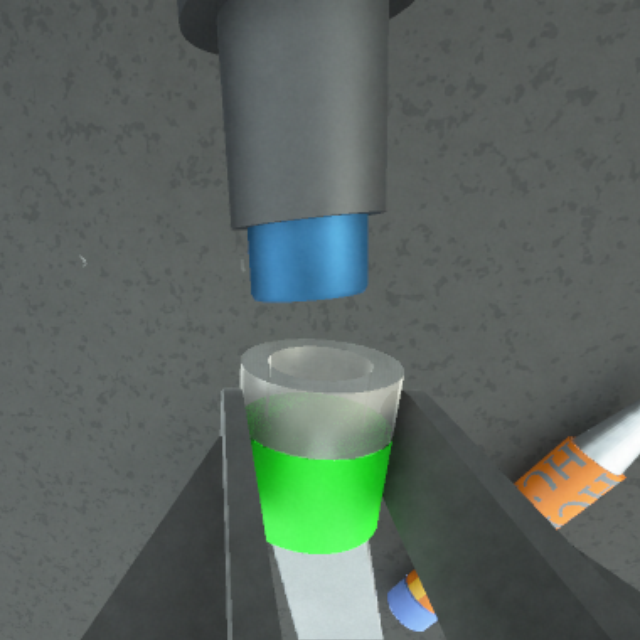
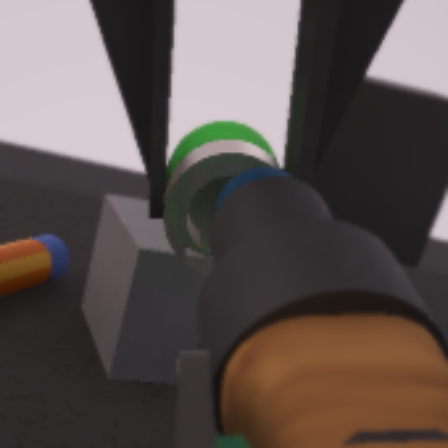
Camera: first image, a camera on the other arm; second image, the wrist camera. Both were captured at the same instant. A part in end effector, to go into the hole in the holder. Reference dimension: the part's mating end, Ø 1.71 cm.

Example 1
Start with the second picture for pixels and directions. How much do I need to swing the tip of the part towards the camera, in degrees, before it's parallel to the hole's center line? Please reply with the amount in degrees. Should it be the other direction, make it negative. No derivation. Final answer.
-9

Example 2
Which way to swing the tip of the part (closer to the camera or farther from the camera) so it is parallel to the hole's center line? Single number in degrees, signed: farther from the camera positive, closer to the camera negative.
9

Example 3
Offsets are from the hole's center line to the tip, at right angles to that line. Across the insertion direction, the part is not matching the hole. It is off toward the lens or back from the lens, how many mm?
Toward the lens, 5 mm.

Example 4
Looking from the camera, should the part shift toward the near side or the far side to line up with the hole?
Far side
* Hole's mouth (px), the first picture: (319, 362)
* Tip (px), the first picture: (308, 295)
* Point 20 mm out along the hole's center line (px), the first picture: (332, 243)
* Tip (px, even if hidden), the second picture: (259, 207)
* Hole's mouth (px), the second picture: (228, 218)
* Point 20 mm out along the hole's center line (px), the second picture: (234, 251)
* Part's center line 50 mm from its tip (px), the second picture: (318, 363)
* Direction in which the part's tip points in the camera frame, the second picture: [-0.03, -0.60, 0.80]
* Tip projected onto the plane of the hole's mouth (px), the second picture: (253, 187)
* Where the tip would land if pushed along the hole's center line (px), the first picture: (300, 376)

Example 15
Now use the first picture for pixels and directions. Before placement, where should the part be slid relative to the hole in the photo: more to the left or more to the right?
It should be slid more to the right.
